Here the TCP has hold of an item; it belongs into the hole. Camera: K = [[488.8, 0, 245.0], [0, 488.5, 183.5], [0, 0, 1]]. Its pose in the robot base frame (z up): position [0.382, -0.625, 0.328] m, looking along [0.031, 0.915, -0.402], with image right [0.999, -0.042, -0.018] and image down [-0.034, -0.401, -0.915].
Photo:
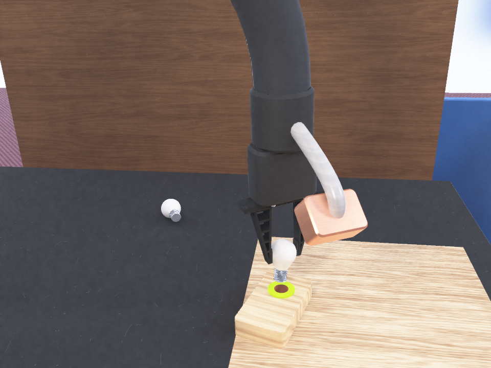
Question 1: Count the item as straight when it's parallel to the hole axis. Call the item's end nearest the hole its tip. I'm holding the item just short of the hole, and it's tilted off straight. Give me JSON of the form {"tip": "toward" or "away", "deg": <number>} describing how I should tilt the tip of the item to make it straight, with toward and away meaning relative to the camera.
{"tip": "away", "deg": 9}
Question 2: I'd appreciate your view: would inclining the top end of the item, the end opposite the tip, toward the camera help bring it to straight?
Yes
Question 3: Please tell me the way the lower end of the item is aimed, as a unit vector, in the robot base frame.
[-0.10, -0.15, -0.98]
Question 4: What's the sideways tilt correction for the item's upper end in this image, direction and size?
Left, 5°
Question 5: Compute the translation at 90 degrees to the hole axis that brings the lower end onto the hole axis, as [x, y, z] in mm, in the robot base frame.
[1.1, -3.5, 0.0]
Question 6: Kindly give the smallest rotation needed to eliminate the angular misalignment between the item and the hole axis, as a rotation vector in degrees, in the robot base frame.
[9, -6, 0]
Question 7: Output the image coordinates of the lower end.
(279, 279)
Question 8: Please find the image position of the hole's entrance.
(281, 288)
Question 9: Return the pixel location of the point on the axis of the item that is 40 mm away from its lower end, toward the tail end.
(283, 244)
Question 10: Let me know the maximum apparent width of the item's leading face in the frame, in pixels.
13 px
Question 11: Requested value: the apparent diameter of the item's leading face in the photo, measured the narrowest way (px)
6 px
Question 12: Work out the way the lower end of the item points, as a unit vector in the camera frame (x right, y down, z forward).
[-0.08, 0.96, 0.25]
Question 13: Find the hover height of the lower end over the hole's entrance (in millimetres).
8.6 mm
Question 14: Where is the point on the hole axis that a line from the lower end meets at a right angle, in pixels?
(281, 281)
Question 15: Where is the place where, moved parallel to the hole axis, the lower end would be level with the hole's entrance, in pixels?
(279, 286)
